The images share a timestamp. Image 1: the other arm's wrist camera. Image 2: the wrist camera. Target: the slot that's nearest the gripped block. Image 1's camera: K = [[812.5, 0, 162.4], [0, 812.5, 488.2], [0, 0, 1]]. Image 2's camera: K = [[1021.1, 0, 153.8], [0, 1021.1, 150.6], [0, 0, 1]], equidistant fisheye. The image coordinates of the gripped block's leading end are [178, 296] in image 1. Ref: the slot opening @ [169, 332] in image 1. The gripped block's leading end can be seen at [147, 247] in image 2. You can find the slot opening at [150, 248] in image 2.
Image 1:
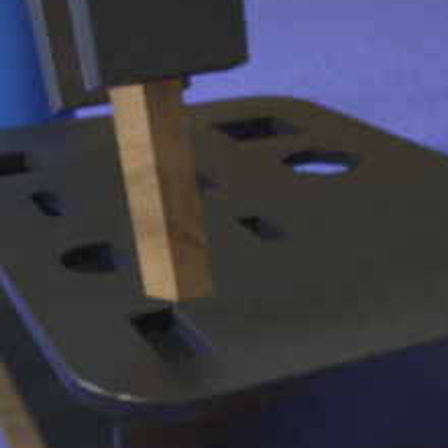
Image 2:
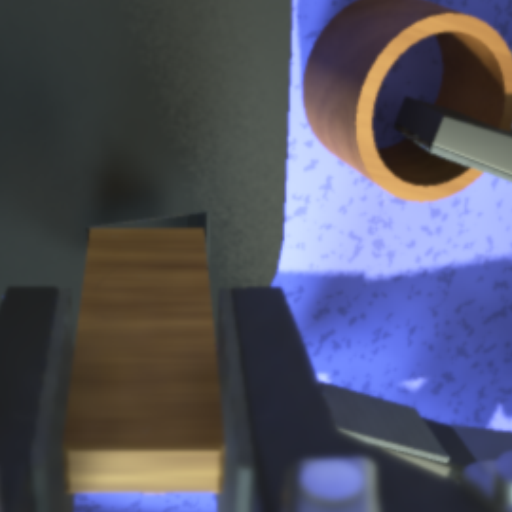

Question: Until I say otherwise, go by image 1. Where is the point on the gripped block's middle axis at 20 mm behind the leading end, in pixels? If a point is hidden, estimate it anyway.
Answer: [157, 171]
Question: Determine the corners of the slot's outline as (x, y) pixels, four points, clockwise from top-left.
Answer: [128, 316], [172, 307], [213, 349], [166, 360]
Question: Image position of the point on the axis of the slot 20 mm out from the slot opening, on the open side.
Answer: [165, 215]
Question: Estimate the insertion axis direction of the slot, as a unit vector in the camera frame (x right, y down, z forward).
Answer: [0.03, 0.79, 0.61]
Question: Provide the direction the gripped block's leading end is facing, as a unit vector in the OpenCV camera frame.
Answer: [0.18, 0.92, 0.35]
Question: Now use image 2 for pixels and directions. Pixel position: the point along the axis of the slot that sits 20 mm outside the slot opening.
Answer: [199, 311]
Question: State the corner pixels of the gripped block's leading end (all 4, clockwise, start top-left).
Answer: [94, 230], [199, 230], [198, 264], [95, 264]
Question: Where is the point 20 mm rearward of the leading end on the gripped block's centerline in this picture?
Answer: [146, 322]
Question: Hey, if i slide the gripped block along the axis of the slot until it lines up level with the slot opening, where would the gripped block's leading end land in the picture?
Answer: [135, 233]
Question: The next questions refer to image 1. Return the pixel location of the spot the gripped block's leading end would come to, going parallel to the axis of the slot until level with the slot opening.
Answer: [179, 324]
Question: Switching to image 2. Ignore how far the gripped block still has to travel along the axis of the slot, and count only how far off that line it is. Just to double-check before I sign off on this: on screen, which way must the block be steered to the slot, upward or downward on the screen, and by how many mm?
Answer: Downward, 2.7 mm
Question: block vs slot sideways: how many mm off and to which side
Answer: 2.1 mm, left
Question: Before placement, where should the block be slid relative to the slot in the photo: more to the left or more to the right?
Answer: It should be slid more to the right.
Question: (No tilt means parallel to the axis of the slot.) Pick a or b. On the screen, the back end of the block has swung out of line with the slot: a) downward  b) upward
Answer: a
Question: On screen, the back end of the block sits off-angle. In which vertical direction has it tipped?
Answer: Down
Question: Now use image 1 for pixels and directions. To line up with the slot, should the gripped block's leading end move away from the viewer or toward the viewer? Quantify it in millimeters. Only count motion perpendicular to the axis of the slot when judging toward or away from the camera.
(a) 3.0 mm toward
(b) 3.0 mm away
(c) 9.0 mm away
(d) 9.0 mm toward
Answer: a
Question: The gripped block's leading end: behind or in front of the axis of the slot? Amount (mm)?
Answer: 3.0 mm behind
